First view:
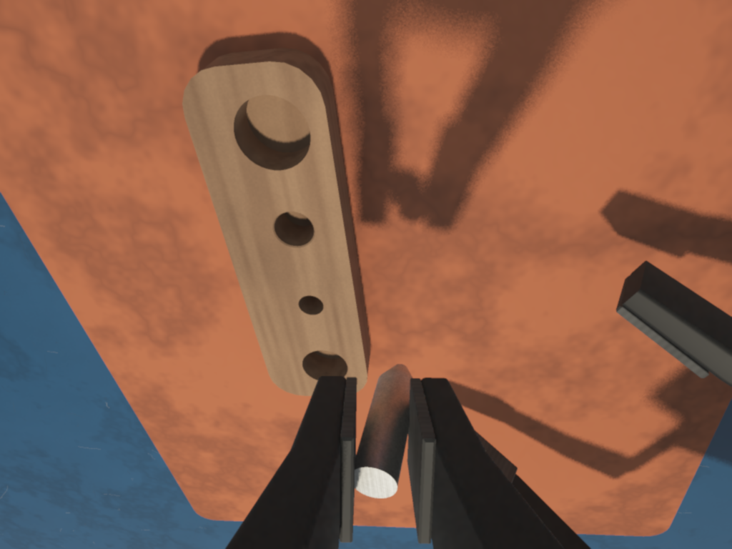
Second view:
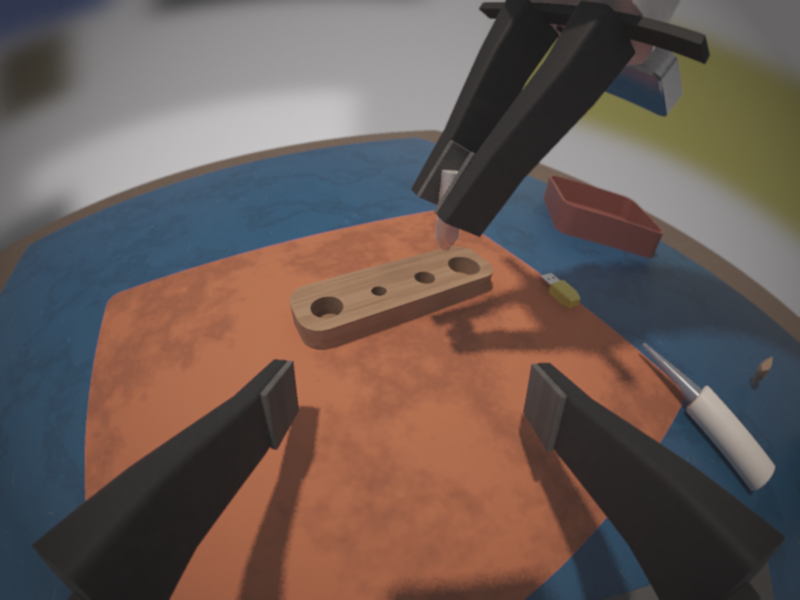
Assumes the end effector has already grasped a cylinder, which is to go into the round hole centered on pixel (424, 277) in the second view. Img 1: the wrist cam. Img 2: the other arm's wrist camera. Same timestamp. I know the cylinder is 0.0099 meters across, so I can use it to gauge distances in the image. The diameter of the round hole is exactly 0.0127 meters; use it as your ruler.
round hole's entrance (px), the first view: [293, 229]
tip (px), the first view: [400, 368]
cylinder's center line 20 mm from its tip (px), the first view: [386, 430]
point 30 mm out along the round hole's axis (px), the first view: [270, 290]
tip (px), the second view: [445, 249]
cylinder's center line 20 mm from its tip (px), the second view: [450, 204]
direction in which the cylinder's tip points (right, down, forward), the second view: [-0.07, 0.86, 0.50]
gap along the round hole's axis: 41.7 mm
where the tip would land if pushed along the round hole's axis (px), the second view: [433, 320]
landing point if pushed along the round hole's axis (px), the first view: [406, 272]
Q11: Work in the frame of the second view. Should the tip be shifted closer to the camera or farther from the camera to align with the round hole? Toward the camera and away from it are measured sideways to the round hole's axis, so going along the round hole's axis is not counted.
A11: farther
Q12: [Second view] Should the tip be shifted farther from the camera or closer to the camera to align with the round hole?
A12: farther
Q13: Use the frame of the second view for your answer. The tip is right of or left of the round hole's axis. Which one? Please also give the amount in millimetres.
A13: 8.0 mm right
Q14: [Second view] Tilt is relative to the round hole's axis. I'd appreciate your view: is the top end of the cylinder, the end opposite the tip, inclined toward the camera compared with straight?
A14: No
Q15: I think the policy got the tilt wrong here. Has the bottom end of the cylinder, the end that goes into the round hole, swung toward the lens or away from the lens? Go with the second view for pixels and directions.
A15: toward
